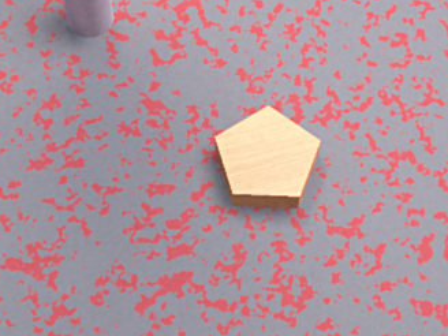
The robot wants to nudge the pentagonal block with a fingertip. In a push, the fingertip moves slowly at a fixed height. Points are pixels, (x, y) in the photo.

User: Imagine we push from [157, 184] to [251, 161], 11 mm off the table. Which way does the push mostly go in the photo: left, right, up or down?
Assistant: right

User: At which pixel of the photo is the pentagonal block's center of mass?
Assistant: [266, 160]

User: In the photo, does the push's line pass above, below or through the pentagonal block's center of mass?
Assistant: Through it

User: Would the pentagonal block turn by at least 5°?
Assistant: No.
